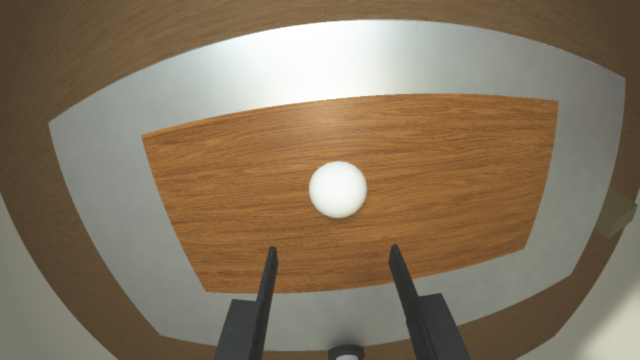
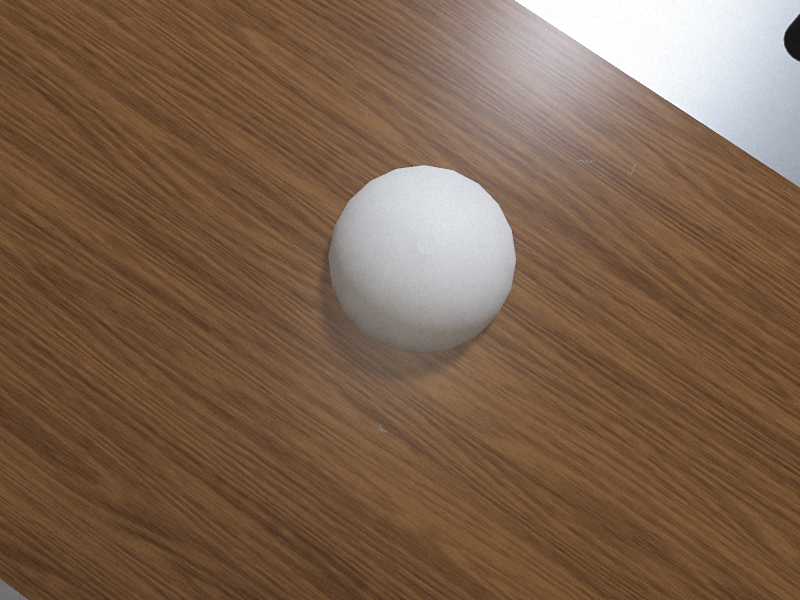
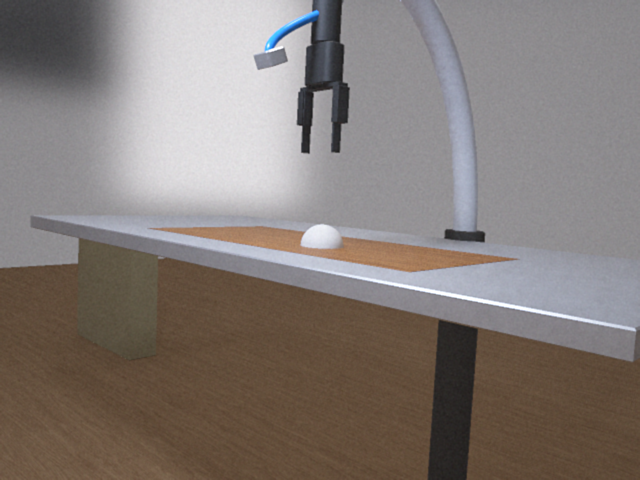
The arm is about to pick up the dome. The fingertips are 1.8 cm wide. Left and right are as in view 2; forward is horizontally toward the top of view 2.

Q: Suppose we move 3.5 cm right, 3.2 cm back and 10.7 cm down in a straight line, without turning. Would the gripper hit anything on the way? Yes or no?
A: No
